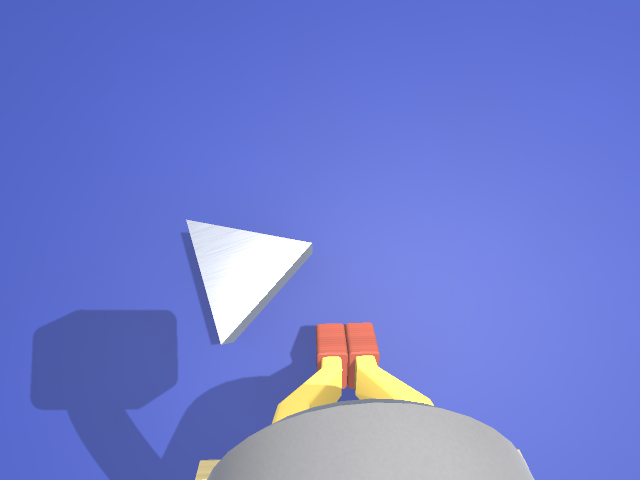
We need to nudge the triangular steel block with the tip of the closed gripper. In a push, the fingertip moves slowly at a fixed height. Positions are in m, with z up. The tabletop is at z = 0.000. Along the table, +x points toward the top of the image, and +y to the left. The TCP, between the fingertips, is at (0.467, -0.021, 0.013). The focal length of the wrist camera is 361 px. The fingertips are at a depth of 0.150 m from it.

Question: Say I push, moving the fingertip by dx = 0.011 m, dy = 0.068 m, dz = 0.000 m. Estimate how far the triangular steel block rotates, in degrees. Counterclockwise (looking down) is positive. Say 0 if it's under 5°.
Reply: -47

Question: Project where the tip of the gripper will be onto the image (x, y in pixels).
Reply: (180, 312)
